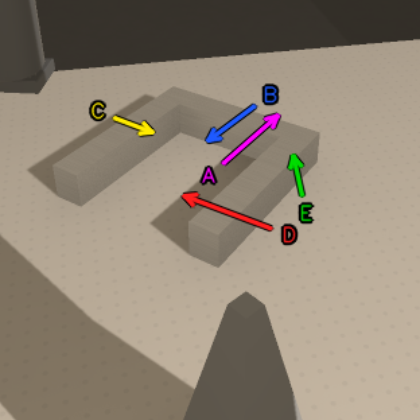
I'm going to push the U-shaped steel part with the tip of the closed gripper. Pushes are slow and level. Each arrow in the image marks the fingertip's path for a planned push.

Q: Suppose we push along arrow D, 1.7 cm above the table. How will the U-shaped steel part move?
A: It slides, and turns clockwise by about 20° (seen from above).
